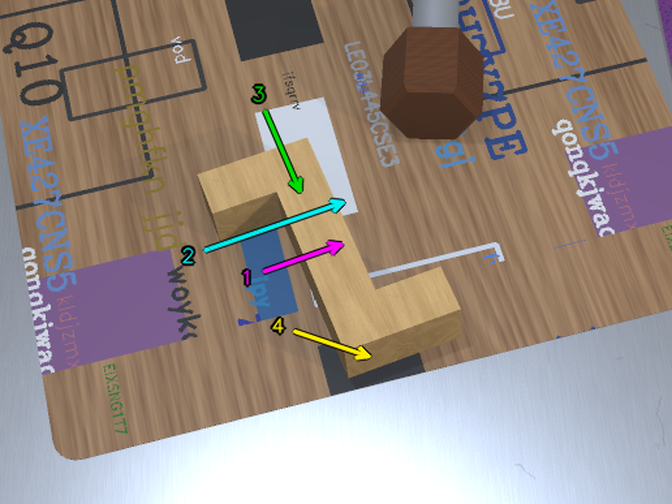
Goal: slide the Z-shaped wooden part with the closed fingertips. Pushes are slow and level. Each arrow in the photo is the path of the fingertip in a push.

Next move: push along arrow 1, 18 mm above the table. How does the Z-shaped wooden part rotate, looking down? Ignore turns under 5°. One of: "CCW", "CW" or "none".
none
